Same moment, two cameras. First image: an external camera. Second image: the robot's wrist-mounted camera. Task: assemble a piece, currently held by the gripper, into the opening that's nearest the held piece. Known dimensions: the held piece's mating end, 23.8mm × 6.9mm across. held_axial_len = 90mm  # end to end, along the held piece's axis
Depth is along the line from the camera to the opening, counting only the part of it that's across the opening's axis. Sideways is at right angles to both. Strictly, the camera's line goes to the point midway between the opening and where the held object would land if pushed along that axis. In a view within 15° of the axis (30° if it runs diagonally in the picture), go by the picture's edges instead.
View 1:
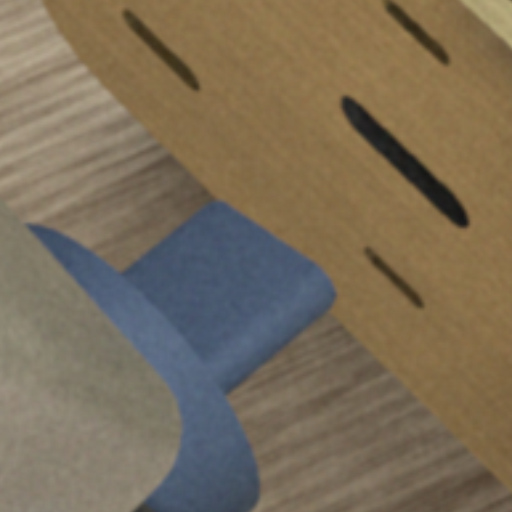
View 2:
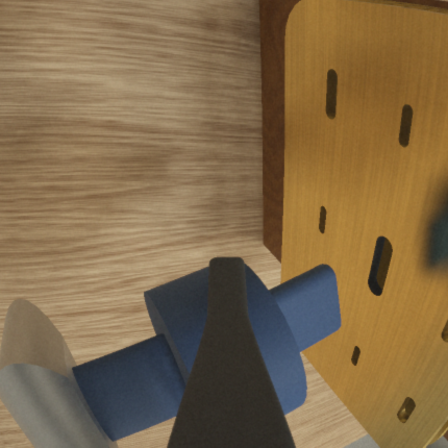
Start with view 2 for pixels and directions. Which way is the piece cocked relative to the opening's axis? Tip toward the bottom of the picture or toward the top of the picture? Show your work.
Tip at (332, 297)
50 mm back along its center line: (177, 373)
If it were straight, that would be at (173, 362)
The difference has a component of 11.9 px toward the bottom of the picture
At about 3.78 px/mm, that's 11.9 / 3.78 = 3.1 mm
Its back end leans asin(3.1 / 50) = 4° that way, so its tip points toward the top of the picture
Answer: up

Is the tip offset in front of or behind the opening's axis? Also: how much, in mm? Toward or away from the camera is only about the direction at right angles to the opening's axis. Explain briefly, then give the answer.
View 2: tip at (332, 297), opening at (379, 267)
View 1: tip at (274, 250), opening at (404, 161)
Let g be the gap along the axis, d the offset away from view 2's camera, and s the offset downward in view 2
s ≈ 1.9 mm
In view 2 it looks 16.6 mm out along the axis: 0.8 g + 0.6 d - 0.01 s = 16.6
In view 1 it looks -1.4 mm across the axis (down is positive): 0.96 d + 0.26 s = -1.4
Solving: g = 22.3 mm, d = -2.0 mm
Answer: in front, 2.0 mm

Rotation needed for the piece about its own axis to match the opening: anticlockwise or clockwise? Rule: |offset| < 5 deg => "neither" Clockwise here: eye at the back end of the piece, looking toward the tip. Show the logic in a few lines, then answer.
Across its tip, its midline runs from (327, 265) to (335, 326)
Matched to the opening, that would run from (335, 270) to (328, 320)
So it's rolled about 17° anticlockwise
Answer: clockwise

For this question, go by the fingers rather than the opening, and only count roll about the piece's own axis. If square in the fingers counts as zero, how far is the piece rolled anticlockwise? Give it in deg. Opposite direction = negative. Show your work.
Across its tip, its midline runs from (327, 265) to (335, 326)
Square in the fingers, that would run from (335, 270) to (328, 320)
So it's rolled about 17° anticlockwise
Answer: 17
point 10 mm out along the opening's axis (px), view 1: (347, 206)
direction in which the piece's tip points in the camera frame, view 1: [0.72, -0.56, 0.41]
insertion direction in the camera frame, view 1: [0.75, -0.56, 0.36]
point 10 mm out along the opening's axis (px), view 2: (357, 278)
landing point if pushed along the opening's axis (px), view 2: (385, 270)
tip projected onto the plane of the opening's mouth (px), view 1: (402, 149)
